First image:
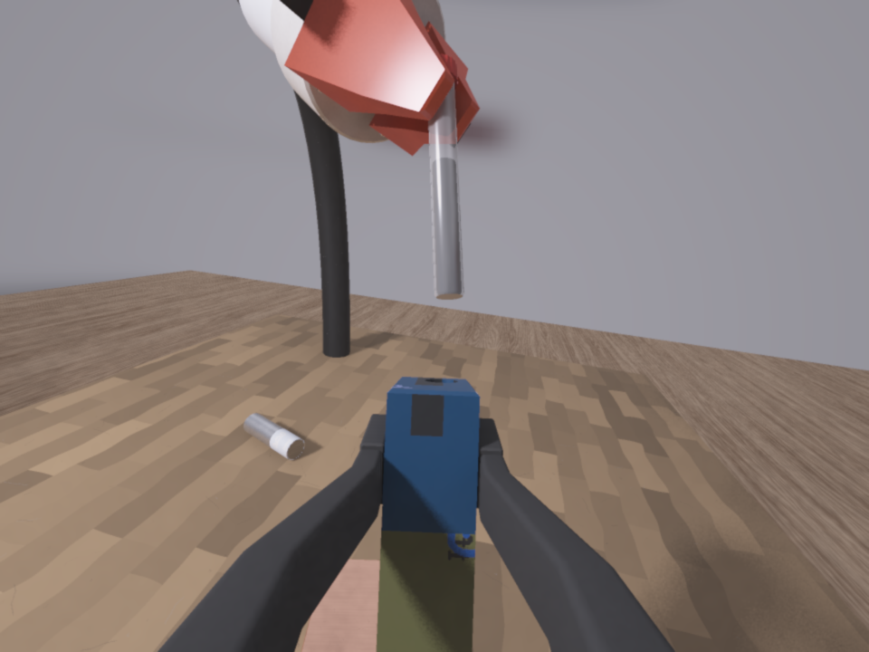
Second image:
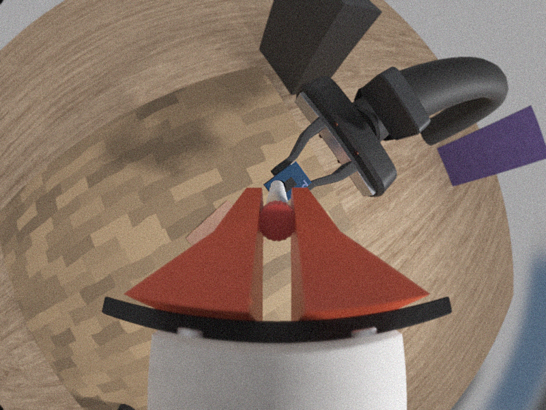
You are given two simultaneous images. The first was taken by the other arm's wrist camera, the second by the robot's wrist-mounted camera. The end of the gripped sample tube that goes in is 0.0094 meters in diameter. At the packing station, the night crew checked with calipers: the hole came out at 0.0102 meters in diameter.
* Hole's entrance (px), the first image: (441, 380)
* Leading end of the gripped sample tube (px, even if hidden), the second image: (277, 186)
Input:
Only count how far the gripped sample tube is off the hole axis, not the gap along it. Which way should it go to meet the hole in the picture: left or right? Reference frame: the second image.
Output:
Right
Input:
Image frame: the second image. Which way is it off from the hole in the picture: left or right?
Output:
Left
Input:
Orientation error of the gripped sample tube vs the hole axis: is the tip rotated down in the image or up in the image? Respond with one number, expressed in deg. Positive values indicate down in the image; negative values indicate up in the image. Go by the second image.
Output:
-7
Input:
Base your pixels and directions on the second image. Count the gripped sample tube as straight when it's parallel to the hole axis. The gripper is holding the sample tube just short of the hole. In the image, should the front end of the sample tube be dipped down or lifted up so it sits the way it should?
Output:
down
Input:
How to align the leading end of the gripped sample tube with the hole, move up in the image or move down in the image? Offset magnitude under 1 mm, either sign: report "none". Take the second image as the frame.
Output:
none
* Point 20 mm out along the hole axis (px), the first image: (443, 315)
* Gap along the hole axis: 26.0 mm
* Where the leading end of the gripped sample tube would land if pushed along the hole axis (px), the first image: (446, 380)
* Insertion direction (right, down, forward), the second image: [-0.05, -0.09, 0.99]
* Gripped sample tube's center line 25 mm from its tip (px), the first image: (446, 221)
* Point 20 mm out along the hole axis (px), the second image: (280, 186)
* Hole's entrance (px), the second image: (279, 186)
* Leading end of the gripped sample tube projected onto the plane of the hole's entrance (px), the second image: (275, 186)
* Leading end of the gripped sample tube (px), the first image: (449, 296)
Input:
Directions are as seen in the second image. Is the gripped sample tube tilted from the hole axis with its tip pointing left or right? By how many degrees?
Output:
3° right
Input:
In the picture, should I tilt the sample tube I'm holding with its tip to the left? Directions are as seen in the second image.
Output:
Yes
